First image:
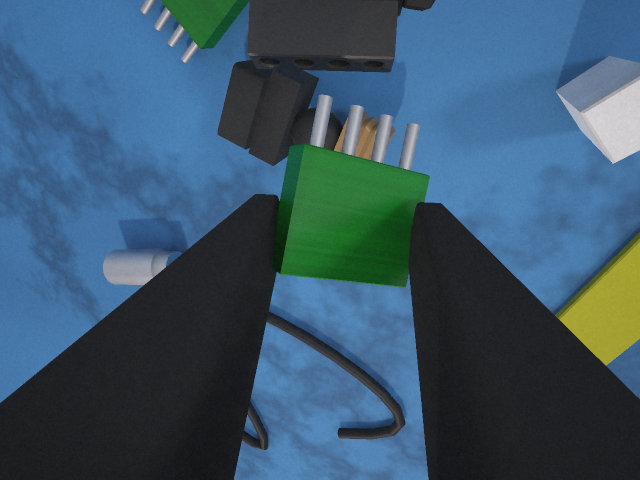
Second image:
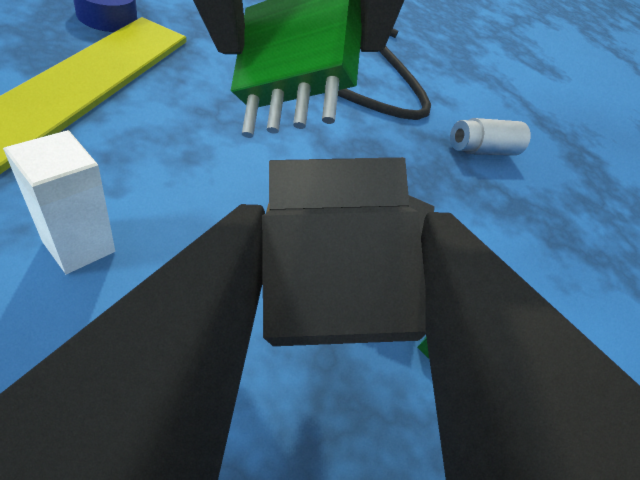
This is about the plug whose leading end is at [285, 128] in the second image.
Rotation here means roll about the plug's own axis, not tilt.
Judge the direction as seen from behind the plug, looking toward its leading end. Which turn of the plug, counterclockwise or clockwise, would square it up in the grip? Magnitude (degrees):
28.0° counterclockwise

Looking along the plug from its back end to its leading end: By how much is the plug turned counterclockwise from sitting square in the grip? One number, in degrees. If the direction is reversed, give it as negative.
-28.0

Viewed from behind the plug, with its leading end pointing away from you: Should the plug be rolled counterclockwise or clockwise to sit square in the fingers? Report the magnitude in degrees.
28.0° counterclockwise
